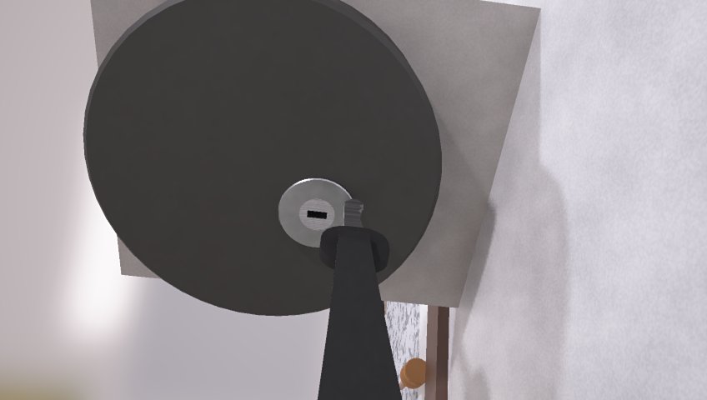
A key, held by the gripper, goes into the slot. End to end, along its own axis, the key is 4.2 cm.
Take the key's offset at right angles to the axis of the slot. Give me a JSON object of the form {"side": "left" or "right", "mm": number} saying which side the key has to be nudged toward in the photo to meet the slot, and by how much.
{"side": "left", "mm": 13.0}
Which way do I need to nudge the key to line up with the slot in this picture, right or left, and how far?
Left, 13.0 mm
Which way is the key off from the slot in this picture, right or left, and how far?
Right, 13.0 mm
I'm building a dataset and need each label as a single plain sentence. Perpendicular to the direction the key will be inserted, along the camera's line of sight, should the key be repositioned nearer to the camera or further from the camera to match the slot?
It should be repositioned further from the camera.
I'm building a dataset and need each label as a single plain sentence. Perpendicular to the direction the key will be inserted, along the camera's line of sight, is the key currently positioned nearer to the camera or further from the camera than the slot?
It is positioned nearer to the camera.
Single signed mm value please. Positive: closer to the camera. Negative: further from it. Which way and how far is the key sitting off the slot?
6.7
